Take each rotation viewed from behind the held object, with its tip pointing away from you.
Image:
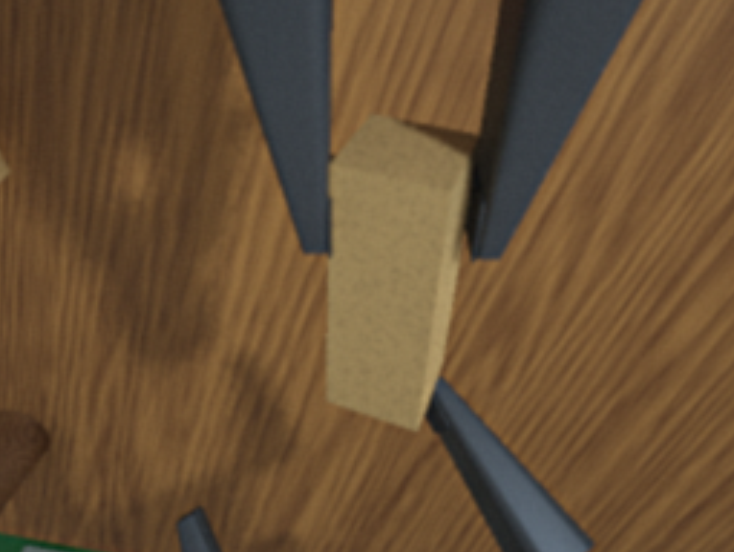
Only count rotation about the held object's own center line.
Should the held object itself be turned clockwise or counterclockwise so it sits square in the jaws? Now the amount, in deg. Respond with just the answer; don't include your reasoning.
20 degrees counterclockwise

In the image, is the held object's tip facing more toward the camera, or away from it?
away
